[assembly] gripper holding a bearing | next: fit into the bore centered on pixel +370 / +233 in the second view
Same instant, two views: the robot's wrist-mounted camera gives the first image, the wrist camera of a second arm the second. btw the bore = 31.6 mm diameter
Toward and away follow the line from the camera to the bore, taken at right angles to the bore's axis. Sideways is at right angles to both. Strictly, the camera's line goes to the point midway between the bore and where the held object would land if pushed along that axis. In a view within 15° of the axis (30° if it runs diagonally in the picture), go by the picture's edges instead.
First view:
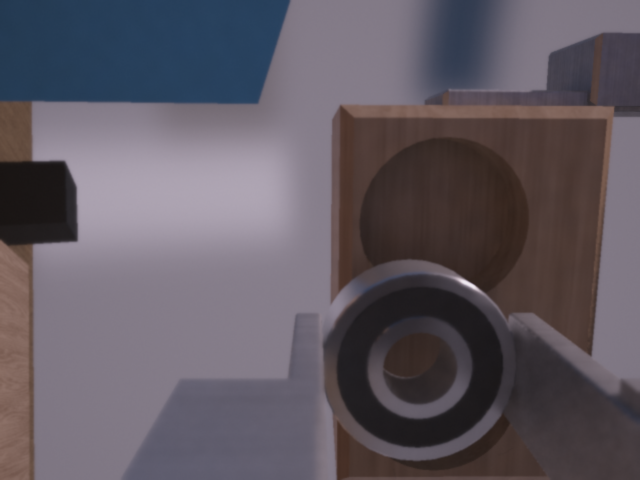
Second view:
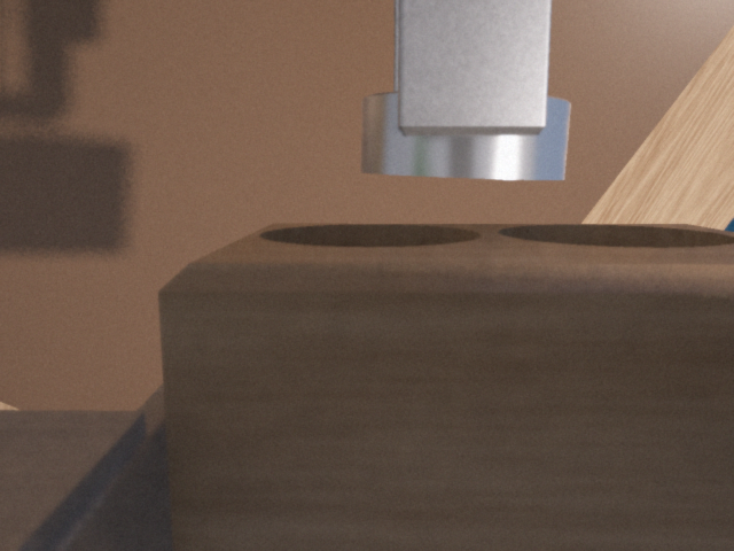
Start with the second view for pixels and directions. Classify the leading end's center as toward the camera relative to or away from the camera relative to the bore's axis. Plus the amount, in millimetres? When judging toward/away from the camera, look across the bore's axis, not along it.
away, 8.4 mm
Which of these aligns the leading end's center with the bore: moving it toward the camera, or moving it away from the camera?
toward
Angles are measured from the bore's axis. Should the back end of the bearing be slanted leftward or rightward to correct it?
It should be slanted leftward.
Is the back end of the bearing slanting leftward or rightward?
It slants rightward.
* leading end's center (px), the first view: [407, 345]
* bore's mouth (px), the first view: [437, 396]
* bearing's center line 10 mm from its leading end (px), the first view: [418, 366]
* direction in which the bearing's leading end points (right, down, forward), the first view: [-0.03, -0.13, 0.99]
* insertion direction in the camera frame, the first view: [-0.01, -0.16, 0.99]
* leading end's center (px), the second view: [459, 176]
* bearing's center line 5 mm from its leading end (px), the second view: [461, 142]
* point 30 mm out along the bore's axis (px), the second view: [370, 13]
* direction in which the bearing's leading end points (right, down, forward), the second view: [-0.03, 0.98, 0.17]
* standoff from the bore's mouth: 8.1 mm
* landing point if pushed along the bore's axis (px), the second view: [458, 228]
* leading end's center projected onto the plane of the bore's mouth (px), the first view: [400, 330]
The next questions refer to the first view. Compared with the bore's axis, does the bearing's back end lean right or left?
right
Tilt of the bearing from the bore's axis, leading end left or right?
left
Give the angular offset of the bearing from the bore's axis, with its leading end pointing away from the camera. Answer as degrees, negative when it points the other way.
1
